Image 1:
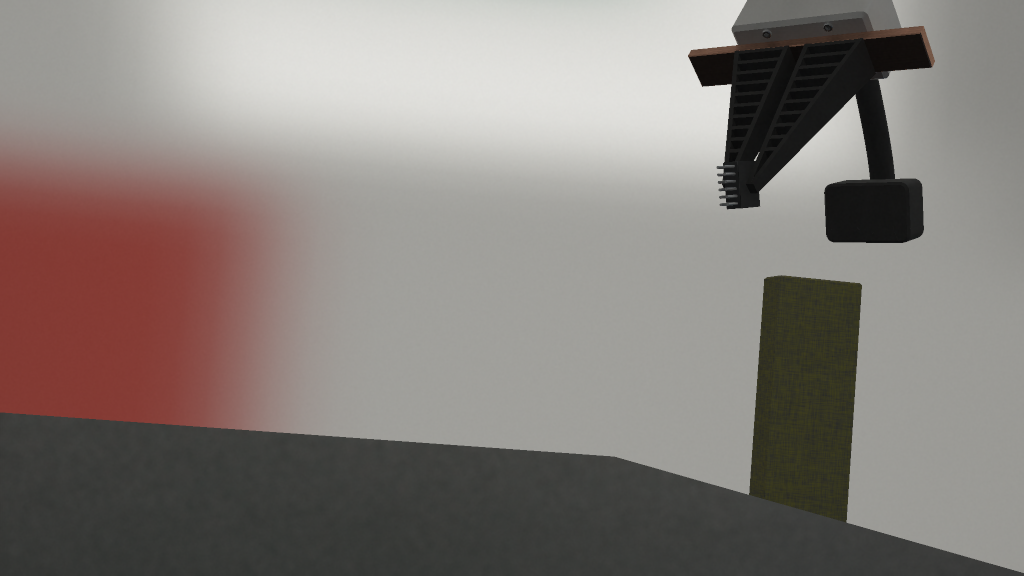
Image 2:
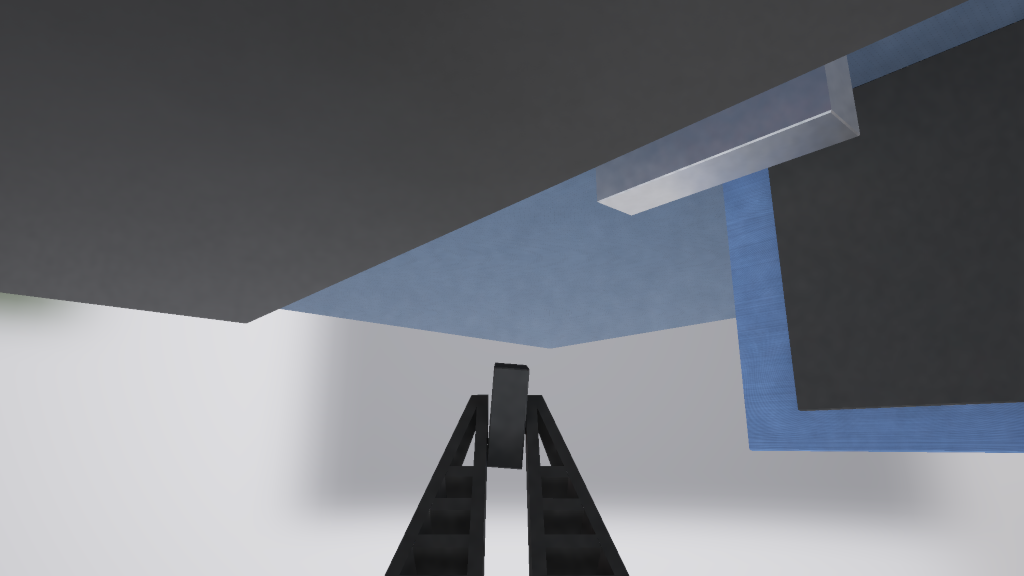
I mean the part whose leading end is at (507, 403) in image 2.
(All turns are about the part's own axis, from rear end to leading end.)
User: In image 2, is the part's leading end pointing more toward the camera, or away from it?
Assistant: away
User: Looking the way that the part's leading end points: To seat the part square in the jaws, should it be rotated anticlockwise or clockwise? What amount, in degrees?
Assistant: 4.3° anticlockwise
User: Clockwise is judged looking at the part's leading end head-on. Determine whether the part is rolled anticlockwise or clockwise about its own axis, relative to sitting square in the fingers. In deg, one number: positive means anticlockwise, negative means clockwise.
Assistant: 4.3
